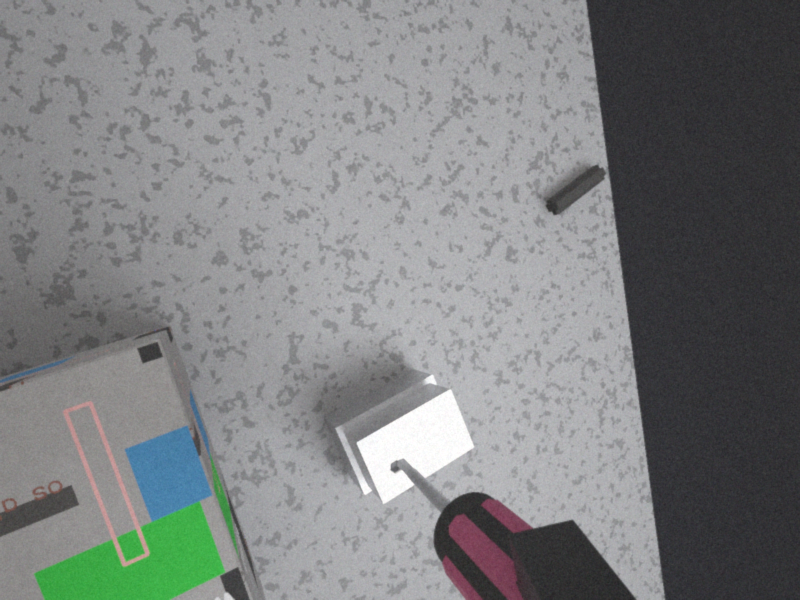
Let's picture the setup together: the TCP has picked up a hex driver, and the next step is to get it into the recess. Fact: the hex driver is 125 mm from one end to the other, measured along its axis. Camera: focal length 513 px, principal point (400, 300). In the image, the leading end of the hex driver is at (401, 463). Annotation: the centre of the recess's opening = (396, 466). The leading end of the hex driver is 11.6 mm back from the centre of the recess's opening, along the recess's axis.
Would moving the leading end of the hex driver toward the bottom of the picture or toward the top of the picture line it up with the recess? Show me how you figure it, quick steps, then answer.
Tip at (401, 463), recess at (396, 466)
Gap along the axis ≈ 11.6 mm
Pushed straight in, it lands at (389, 453)
Its miss has a component of 14.1 px toward the top of the picture
Scale that way ≈ 2.74 px/mm
Offset = 14.1 / 2.74 = 5.1 mm
Final answer: Down
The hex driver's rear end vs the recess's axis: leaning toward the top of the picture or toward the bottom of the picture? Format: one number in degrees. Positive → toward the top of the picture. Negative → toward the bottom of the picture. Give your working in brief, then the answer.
Tip at (401, 463)
50 mm back along its center line: (470, 532)
If it were straight, that would be at (477, 521)
The difference has a component of 9.2 px toward the bottom of the picture
At about 3.96 px/mm, that's 9.2 / 3.96 = 2.3 mm
Its rear end leans asin(2.3 / 50) = 3° that way, so its tip points toward the top of the picture
Final answer: -3
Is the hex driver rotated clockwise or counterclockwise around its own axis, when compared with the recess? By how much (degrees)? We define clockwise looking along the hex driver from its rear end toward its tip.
Clockwise, 12°
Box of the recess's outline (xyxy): [390, 460, 401, 472]
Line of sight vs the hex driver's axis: 29°
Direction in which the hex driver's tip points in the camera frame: [-0.34, -0.05, 0.94]
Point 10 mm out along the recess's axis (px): (406, 475)
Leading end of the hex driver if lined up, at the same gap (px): (408, 477)
